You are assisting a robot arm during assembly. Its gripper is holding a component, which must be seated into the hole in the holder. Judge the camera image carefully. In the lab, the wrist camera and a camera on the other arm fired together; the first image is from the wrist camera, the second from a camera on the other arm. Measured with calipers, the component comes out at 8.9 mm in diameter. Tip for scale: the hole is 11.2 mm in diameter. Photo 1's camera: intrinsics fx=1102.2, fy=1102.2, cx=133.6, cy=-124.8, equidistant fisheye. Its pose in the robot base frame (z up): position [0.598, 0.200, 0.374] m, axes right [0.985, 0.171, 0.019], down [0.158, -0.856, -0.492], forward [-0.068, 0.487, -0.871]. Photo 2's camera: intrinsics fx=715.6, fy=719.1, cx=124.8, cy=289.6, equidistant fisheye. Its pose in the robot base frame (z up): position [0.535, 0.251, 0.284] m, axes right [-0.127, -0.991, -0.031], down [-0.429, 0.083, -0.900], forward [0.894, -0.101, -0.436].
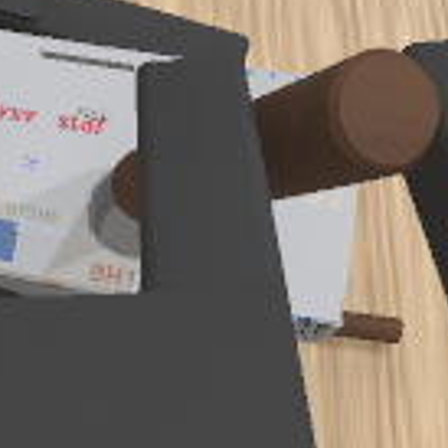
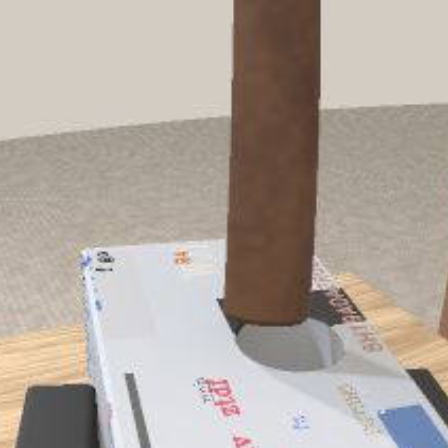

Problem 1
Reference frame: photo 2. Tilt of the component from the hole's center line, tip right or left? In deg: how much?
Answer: Right, 2 deg
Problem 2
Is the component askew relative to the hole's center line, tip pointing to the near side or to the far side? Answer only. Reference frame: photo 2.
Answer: Near side
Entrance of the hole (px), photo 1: (136, 210)
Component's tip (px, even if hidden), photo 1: (147, 185)
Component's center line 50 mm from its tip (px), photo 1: (342, 125)
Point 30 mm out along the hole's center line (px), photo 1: (124, 141)
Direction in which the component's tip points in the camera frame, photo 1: [-0.28, 0.35, 0.90]
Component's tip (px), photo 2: (266, 318)
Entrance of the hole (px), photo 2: (291, 338)
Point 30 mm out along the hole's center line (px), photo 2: (317, 44)
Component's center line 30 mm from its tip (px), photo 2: (276, 23)
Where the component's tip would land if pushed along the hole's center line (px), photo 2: (264, 336)
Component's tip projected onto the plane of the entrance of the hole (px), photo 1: (147, 189)
